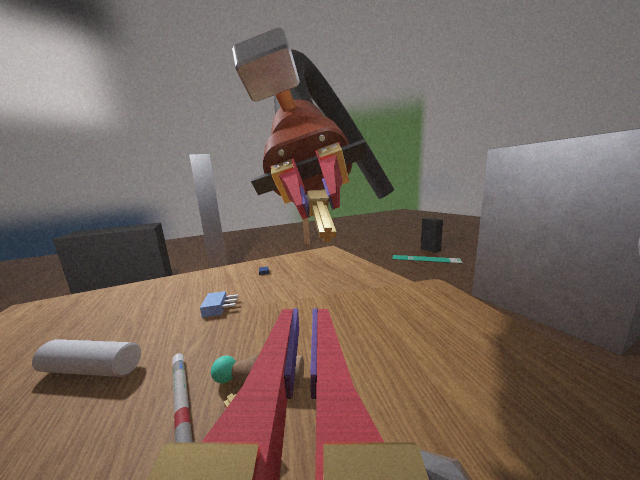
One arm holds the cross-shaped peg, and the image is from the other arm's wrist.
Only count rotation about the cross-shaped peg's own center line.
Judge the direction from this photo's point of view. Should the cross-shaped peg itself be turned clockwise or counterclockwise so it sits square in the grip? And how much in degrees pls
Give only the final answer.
19° counterclockwise

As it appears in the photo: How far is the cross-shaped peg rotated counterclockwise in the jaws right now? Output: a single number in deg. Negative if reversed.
-19

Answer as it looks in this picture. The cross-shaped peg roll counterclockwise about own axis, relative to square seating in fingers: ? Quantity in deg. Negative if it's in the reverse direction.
-19

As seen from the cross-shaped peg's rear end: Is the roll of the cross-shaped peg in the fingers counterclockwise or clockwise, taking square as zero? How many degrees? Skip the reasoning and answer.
19° counterclockwise
